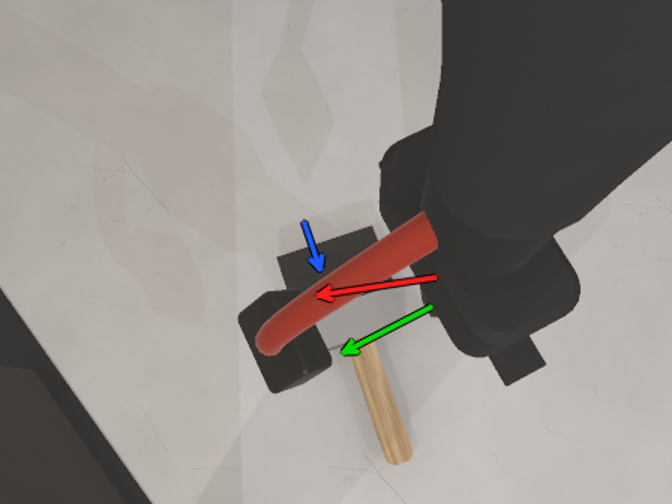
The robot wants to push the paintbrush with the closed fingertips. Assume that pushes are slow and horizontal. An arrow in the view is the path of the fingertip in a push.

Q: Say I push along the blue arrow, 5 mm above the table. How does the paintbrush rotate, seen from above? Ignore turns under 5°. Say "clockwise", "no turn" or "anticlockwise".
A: no turn
